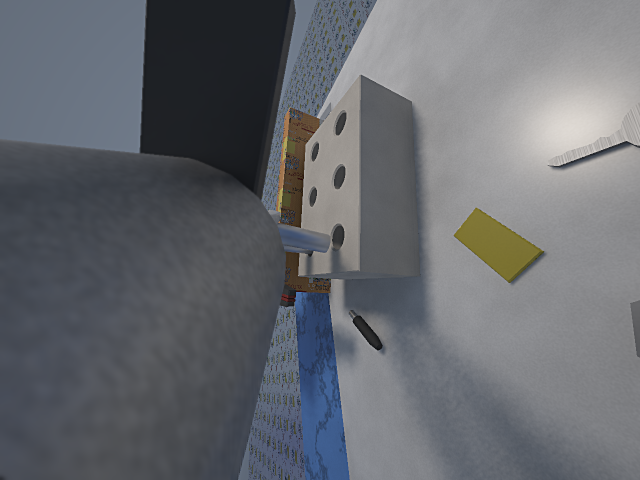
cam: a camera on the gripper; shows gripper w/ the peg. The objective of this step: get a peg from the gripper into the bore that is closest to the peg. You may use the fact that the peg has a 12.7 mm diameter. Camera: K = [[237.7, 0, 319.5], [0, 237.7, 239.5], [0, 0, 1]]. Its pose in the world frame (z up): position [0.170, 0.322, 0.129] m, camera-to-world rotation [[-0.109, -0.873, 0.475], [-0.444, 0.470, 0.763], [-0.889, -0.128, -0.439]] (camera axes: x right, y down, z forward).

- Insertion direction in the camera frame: [0.89, 0.13, 0.44]
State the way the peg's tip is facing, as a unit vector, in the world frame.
[-0.09, -0.02, -1.00]
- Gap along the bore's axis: 6.9 mm
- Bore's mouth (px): (336, 237)
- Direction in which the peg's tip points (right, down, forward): [0.90, 0.20, 0.38]
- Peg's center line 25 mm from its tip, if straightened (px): (290, 238)
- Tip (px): (326, 243)
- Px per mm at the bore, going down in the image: 1.5
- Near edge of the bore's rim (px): (343, 238)
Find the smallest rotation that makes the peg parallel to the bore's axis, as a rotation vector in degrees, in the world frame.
[1, -5, 0]
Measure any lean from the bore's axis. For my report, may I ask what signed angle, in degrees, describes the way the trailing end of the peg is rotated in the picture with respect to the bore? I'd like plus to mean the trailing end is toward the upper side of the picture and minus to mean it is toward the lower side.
+4°
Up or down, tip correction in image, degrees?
Up 4°
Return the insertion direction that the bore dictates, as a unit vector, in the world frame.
[0.00, 0.00, -1.00]
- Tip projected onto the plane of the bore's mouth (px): (334, 244)
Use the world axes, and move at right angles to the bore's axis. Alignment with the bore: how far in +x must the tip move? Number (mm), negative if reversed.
3.9
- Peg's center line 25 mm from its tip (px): (290, 235)
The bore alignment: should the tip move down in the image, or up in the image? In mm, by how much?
Up, 5.2 mm
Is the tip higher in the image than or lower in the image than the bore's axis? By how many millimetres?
Lower, 5.2 mm
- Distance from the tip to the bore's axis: 5.3 mm
